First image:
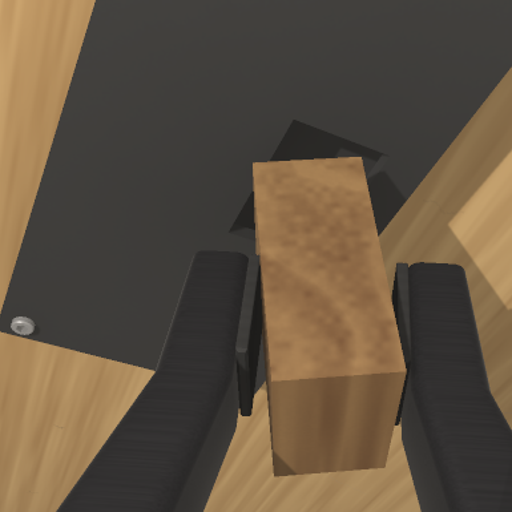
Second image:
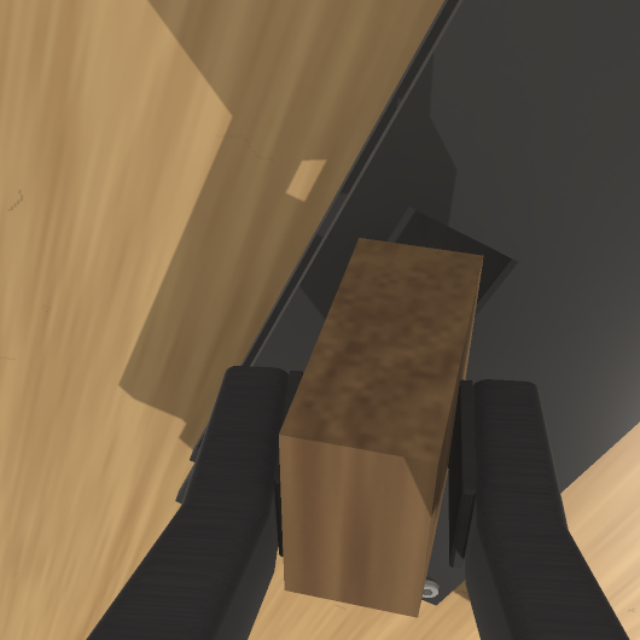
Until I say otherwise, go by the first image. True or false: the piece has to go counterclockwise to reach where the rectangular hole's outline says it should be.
False.
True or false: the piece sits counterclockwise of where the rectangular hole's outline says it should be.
True.
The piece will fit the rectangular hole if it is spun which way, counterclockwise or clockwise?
clockwise
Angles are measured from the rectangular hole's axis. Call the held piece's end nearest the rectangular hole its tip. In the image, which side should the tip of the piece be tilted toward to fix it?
Right
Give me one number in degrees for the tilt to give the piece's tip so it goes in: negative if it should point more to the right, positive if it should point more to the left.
-5°
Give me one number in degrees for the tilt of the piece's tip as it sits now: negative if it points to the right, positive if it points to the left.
+5°
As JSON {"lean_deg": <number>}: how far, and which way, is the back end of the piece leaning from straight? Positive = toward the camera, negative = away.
{"lean_deg": -3}
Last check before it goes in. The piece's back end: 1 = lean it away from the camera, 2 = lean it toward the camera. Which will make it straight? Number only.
2
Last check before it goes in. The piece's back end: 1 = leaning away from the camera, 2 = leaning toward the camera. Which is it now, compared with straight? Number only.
1
